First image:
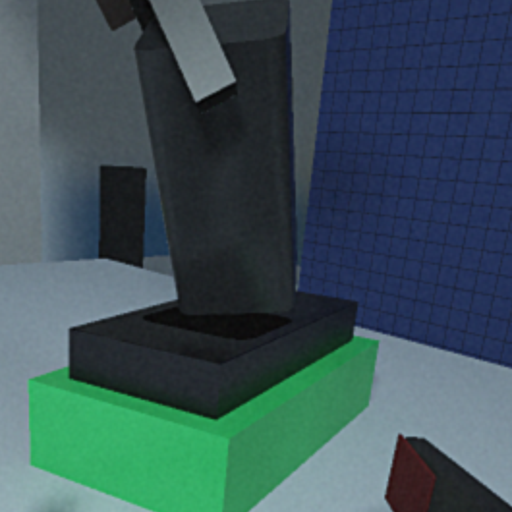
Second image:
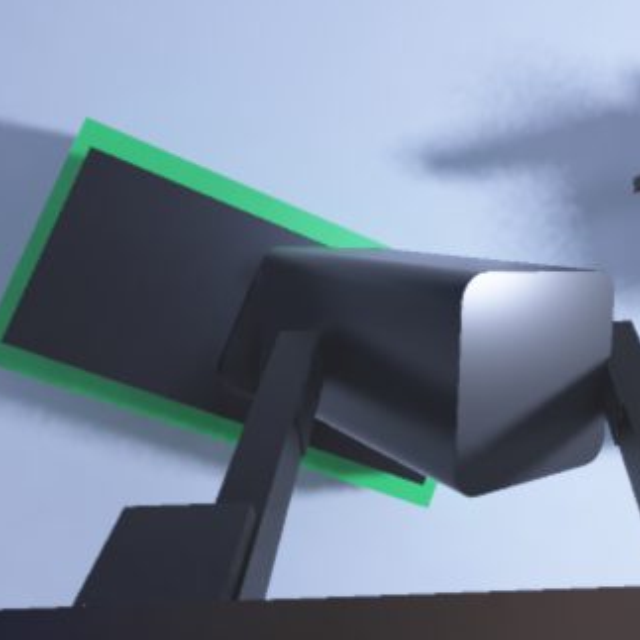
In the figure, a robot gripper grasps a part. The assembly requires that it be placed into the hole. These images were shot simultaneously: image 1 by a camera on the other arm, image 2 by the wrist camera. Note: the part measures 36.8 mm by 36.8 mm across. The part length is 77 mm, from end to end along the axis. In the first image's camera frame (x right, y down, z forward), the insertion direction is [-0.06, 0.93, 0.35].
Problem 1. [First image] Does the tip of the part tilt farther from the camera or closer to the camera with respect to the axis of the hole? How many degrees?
23.1° farther
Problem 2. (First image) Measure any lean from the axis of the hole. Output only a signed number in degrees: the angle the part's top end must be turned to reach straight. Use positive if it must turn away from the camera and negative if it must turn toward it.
23.1
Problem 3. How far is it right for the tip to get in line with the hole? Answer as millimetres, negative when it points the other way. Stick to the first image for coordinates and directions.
-6
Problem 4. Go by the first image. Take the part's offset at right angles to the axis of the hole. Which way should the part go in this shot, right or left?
It should go left.
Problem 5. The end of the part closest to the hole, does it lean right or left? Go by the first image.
It leans right.
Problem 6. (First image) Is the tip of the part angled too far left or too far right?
Too far right
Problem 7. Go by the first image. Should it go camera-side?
No.
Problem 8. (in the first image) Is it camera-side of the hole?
Yes.
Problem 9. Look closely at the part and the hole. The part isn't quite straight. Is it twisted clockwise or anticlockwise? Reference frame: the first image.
anticlockwise
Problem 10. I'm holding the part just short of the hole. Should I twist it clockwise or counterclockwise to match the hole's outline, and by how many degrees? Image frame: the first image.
Clockwise, 23.1 degrees.
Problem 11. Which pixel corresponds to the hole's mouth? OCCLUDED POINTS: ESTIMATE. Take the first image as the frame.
[218, 318]
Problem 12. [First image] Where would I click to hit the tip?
[239, 280]
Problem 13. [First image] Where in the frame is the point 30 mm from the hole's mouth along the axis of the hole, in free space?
[225, 229]
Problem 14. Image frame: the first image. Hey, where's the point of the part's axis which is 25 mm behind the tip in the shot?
[233, 210]
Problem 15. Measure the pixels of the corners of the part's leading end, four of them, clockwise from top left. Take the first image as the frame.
[192, 253], [297, 249], [295, 312], [176, 315]
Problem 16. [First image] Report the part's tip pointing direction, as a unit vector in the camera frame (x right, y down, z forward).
[0.13, 0.72, 0.68]
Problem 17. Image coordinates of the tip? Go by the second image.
[328, 318]
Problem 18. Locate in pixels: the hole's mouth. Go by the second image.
[313, 340]
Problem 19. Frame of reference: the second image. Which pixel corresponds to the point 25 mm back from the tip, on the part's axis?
[380, 333]
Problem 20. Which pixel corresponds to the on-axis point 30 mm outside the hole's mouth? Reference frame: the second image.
[320, 346]
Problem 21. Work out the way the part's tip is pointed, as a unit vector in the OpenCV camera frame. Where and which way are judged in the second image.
[-0.63, -0.12, 0.77]
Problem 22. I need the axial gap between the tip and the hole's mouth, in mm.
14
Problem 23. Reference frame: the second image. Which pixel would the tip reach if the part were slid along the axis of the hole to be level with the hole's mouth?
[324, 317]
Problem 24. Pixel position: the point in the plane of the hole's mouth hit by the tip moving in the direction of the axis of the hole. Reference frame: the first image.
[236, 322]
